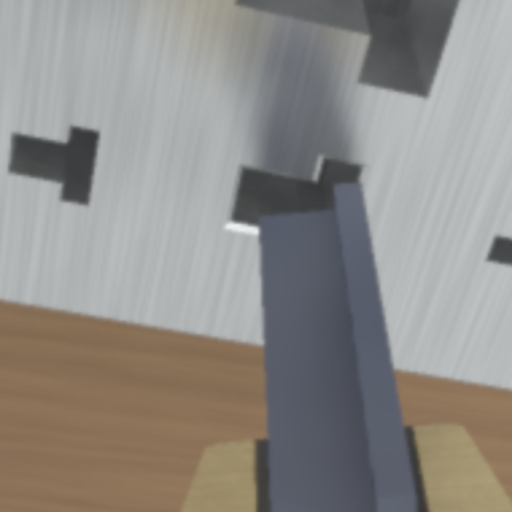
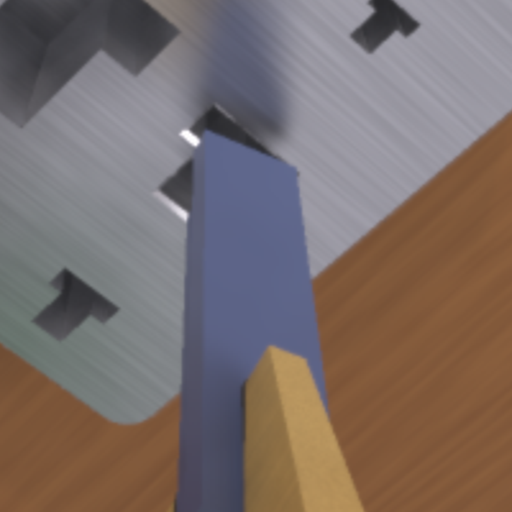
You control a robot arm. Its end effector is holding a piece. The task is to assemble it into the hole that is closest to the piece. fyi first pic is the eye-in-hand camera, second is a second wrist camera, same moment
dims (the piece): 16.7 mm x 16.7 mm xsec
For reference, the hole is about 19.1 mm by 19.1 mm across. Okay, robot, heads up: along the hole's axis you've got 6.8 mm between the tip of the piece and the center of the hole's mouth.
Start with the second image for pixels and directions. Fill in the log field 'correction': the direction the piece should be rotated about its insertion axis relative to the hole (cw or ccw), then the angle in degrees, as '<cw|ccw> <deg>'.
cw 18
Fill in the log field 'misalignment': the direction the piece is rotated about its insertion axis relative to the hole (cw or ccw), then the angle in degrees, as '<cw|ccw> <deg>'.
ccw 18
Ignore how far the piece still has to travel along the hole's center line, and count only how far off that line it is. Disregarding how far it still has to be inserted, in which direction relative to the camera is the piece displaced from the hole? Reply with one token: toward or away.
toward
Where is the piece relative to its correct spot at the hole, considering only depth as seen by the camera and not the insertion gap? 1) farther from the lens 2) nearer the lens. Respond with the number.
2
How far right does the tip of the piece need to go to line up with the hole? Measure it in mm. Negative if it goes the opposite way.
-2.2
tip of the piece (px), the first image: (312, 233)
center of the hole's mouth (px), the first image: (293, 208)
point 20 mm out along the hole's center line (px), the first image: (298, 272)
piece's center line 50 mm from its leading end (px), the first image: (332, 424)
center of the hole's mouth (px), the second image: (216, 175)
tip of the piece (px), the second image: (229, 187)
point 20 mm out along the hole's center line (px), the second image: (216, 245)
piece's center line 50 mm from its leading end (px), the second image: (235, 409)
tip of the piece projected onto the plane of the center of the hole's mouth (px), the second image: (228, 165)
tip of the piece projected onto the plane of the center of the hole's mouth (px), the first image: (309, 213)
